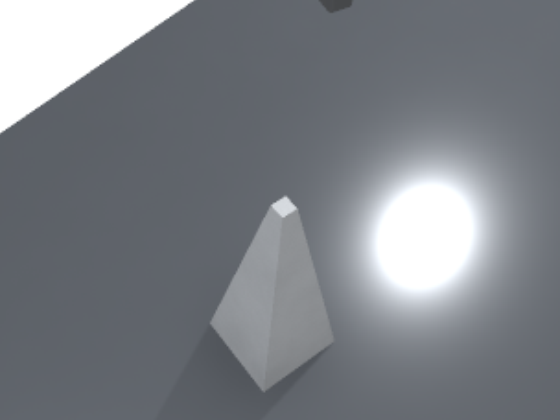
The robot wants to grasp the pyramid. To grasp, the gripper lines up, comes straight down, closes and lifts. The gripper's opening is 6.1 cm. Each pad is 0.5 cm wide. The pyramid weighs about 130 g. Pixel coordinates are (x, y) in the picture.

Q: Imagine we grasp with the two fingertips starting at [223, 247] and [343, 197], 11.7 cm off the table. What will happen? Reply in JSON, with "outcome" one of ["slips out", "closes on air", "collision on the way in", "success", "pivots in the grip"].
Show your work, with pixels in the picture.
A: Way in: clear.
The fingers overlap it by 1.4 cm from their tips.
Width at the pads: 1.3 cm
Once gripped, the pads press on it about 10° from head-on.
Weight: about 130 g
Center of mass: [274, 303], 0.1 cm horizontally from the middle of where it's gripped
The pads can hold that.
Answer: {"outcome": "success"}
